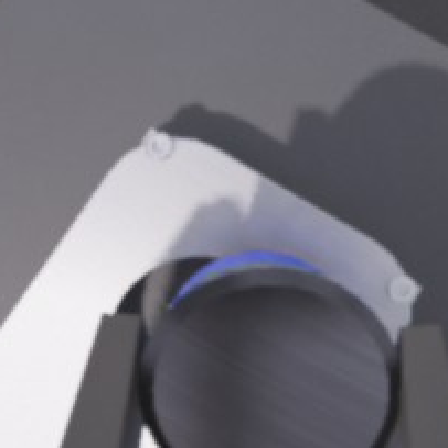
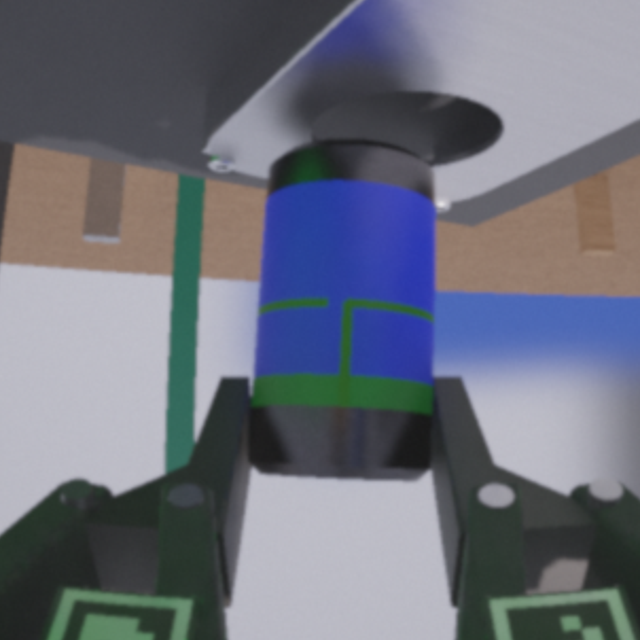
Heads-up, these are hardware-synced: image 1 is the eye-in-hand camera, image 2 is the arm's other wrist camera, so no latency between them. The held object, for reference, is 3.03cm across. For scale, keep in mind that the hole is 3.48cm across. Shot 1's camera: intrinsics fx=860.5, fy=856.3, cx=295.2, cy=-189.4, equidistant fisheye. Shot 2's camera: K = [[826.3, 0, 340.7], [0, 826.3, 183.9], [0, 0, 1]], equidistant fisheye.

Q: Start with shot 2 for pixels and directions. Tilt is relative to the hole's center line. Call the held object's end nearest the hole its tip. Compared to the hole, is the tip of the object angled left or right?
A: Right.
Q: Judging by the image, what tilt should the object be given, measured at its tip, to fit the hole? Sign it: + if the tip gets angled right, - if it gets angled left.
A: -3°
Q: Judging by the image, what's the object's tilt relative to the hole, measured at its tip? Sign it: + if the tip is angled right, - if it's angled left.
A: 3°
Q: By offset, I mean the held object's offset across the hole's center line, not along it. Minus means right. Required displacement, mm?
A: -10 mm
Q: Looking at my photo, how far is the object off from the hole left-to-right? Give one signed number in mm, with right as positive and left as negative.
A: -10 mm
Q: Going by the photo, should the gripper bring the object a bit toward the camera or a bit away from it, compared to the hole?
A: A bit toward the camera, 4 mm.
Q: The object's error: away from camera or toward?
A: Away from the camera.
